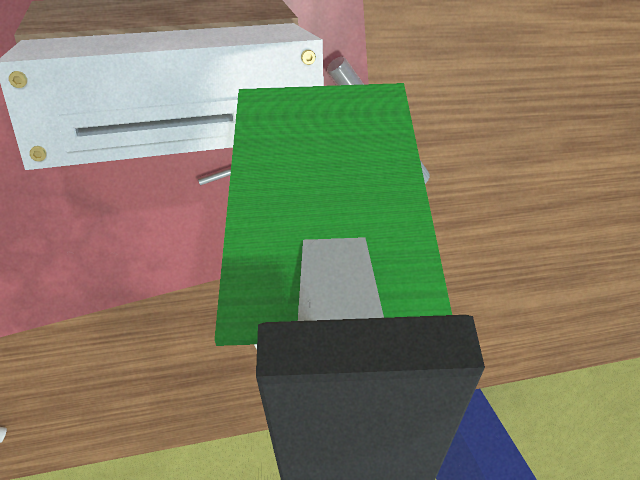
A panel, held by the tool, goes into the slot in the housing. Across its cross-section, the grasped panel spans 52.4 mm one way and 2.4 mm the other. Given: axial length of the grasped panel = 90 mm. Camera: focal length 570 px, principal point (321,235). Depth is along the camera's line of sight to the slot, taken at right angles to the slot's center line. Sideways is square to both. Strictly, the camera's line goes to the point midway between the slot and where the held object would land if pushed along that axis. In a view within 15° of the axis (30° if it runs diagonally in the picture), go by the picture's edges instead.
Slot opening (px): (156,125)
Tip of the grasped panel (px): (321,88)
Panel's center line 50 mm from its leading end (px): (327,204)
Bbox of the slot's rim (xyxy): [74, 113, 233, 137]
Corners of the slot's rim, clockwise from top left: (74,128), (232,113), (233,121), (76,137)
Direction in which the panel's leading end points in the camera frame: [-0.03, -0.77, 0.64]
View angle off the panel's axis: 36.1 deg
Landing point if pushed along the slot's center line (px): (302,72)
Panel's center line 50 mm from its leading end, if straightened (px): (376,135)
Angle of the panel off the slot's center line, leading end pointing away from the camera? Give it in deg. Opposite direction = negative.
-16.6
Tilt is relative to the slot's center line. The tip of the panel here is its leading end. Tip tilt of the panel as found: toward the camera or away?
As found, the tip is tilted 16.6° toward the camera.
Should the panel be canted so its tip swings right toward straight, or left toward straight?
Left
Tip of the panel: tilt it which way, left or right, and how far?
20.7° to the left
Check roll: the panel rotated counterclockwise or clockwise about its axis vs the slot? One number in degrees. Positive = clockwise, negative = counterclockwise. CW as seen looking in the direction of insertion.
-3.2
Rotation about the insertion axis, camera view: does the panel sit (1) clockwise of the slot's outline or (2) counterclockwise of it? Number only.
2
